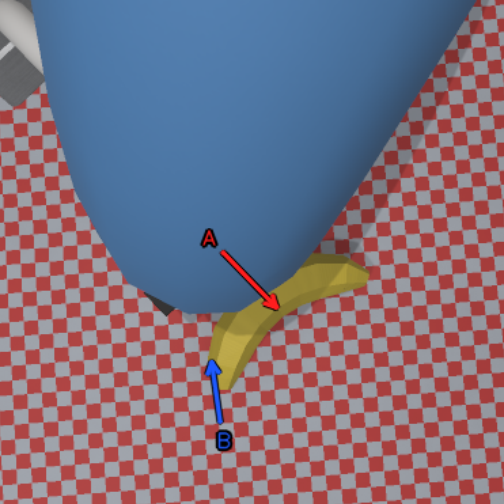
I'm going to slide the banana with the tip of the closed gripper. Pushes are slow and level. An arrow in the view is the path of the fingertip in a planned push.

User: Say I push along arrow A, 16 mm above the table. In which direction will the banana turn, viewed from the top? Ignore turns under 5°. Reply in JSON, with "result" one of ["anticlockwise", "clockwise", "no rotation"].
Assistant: {"result": "no rotation"}
